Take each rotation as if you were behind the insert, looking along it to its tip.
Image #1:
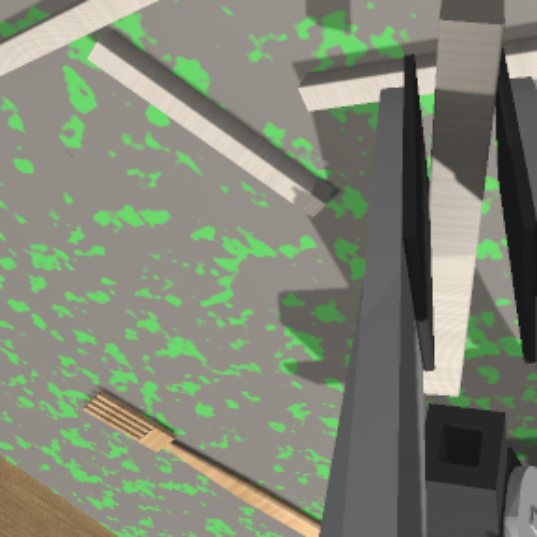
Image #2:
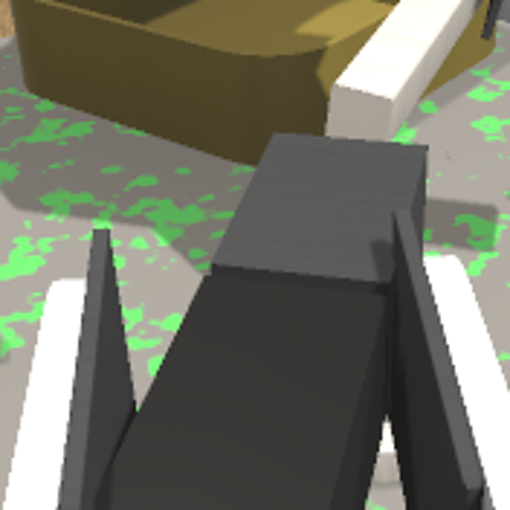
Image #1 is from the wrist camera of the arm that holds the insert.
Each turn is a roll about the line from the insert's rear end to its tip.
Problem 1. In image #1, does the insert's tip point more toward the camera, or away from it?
away

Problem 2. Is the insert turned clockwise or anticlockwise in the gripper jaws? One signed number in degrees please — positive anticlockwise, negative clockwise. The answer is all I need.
-5
